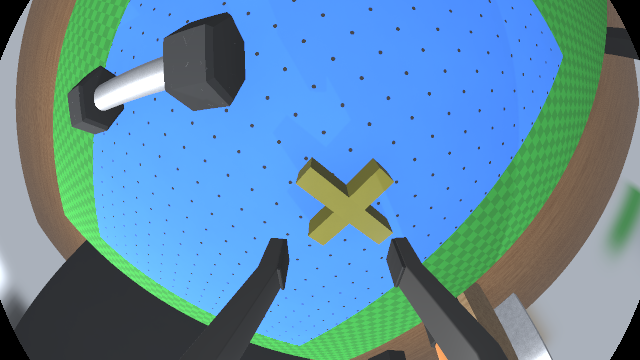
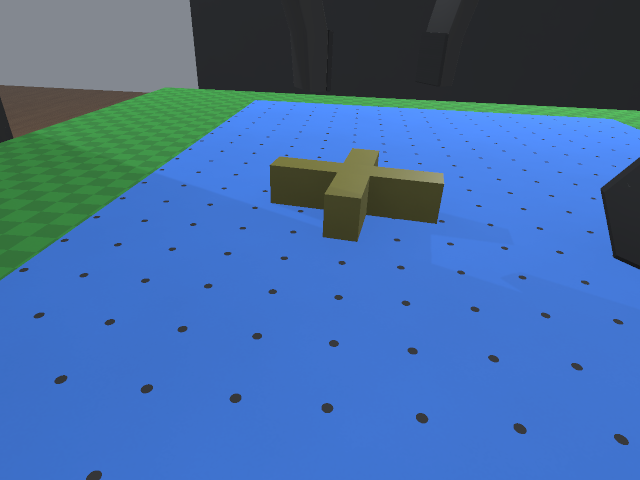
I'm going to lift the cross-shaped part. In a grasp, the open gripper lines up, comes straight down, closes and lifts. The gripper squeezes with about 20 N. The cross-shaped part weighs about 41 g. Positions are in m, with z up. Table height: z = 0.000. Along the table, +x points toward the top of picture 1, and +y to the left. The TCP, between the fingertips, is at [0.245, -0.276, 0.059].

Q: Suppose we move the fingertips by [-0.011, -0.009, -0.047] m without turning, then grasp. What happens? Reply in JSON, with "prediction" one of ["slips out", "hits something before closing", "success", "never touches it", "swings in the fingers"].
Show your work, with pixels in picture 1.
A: Open fingertips: [308, 219] and [381, 219]
Their height above the table: 0.012 m
Way in: a finger hits the cross-shaped part at [384, 225].
Answer: {"prediction": "hits something before closing"}
